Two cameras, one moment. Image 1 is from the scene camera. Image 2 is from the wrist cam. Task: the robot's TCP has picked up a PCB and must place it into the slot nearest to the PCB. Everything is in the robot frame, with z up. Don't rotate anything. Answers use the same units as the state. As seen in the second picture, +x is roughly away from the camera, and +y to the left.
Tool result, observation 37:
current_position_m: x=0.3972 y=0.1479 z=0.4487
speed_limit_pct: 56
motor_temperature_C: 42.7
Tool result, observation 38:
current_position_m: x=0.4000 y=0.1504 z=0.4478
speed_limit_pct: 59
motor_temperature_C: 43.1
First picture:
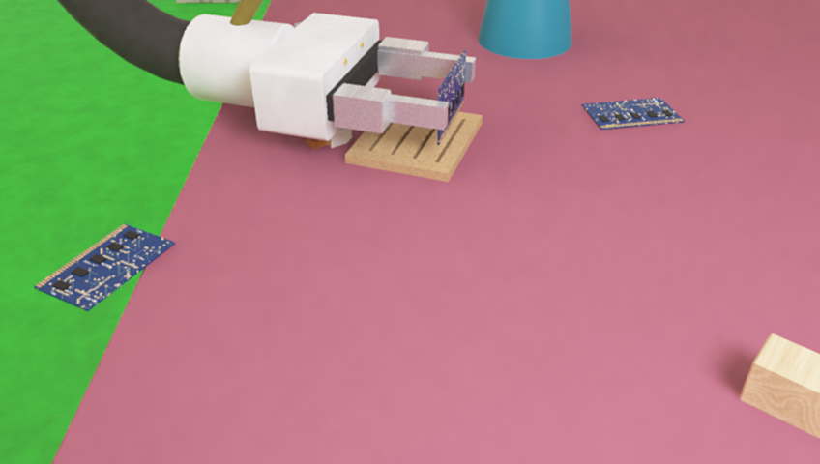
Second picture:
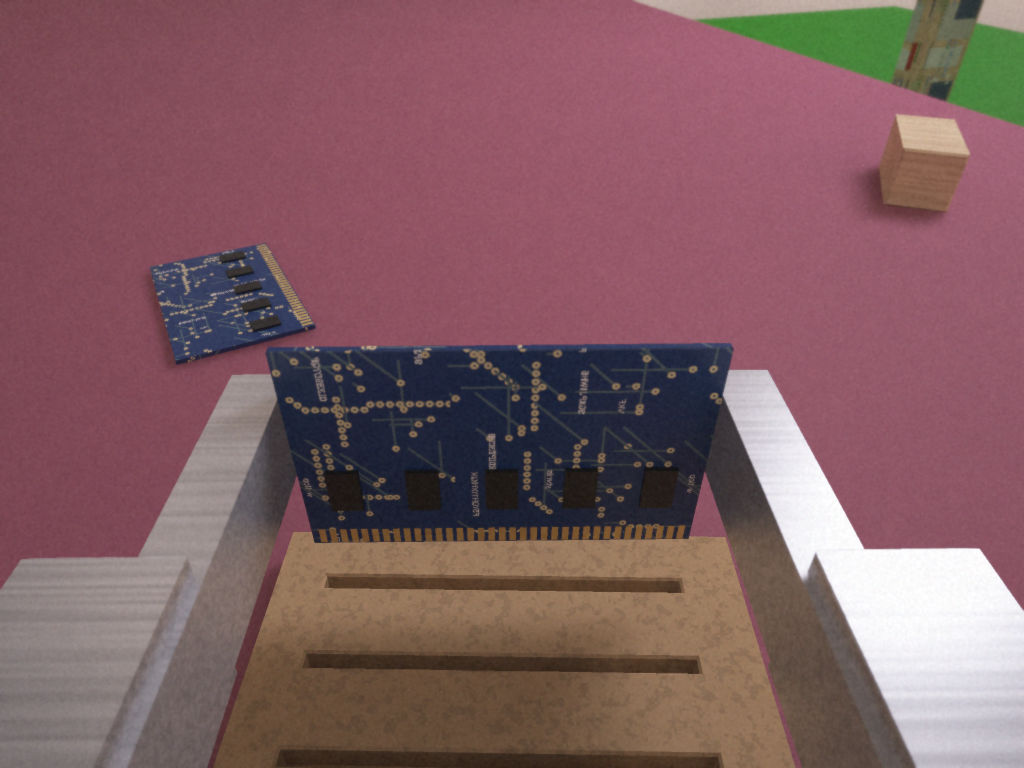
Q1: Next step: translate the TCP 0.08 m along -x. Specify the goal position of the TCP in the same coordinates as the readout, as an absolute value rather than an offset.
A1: x=0.3200 y=0.1504 z=0.4478
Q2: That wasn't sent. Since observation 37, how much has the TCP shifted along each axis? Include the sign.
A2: x=0.0028 y=0.0025 z=-0.0009
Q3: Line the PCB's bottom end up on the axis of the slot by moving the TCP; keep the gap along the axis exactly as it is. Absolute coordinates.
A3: x=0.4001 y=0.1504 z=0.4478
